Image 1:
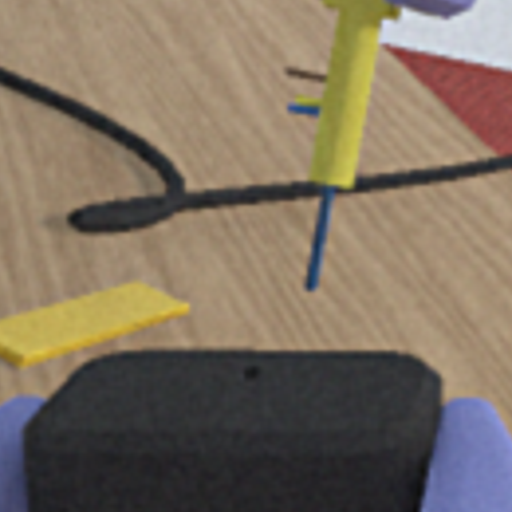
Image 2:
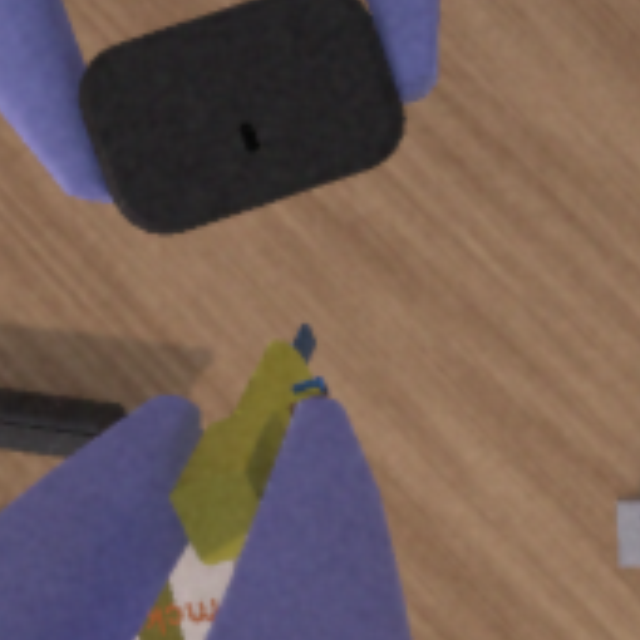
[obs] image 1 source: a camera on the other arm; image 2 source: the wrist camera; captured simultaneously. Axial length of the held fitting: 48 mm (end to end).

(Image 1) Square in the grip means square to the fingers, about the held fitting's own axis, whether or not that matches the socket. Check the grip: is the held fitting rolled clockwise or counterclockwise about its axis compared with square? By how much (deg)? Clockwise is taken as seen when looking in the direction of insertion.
Can't tell exactly from this view: probably between 1.0 deg counterclockwise and 33.0 deg counterclockwise. A closer look or another angle would help.

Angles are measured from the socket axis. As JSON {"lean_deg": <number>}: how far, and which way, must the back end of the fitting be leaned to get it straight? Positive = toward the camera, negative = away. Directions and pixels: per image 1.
{"lean_deg": 10.5}

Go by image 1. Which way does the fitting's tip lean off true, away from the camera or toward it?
Toward

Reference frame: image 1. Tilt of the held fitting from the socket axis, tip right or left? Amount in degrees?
Left, 12.9 deg

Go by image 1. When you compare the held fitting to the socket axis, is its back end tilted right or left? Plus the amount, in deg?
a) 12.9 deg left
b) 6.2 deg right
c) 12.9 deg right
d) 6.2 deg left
c

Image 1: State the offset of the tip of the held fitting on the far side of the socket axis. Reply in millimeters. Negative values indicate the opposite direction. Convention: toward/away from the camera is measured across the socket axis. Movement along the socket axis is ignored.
25.5

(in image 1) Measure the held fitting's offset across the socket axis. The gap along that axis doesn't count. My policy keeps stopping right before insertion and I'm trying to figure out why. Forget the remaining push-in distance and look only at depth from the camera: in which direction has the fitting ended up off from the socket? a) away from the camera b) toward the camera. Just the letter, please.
a

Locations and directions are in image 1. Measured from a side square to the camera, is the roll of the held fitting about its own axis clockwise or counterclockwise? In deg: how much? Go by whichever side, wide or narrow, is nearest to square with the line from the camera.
Unclear from this view: probably between 52.0 deg clockwise and 7.0 deg counterclockwise. I'd look again from closer, or from another side.

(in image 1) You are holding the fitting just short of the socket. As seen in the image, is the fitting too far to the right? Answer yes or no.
Yes

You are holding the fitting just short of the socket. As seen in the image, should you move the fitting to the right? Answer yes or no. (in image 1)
No

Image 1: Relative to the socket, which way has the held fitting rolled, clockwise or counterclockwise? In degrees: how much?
Unclear from this view: probably between 5.0 deg clockwise and 27.0 deg counterclockwise. A closer look or another angle would help.
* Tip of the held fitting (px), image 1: (310, 289)
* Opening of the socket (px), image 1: (250, 373)
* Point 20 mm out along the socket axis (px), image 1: (239, 181)
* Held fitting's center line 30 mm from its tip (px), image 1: (357, 35)
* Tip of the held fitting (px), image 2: (308, 335)
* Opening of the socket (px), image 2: (249, 137)
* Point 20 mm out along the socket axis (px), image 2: (227, 137)
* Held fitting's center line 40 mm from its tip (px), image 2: (239, 482)
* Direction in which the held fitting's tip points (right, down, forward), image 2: [0.01, -0.32, 0.95]
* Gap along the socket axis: 0.6 mm
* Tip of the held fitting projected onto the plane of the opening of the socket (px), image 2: (309, 334)
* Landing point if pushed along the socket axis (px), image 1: (310, 294)
